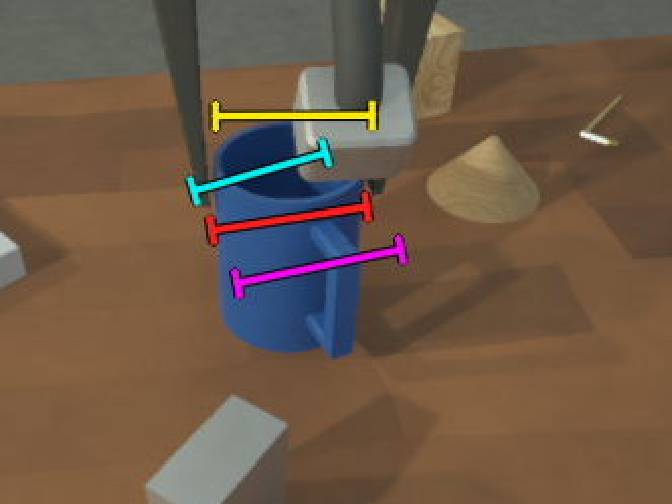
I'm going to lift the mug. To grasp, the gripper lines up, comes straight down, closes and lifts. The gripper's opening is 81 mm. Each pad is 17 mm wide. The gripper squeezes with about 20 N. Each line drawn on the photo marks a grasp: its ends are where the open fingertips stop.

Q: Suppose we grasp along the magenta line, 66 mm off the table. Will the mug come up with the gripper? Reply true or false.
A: true
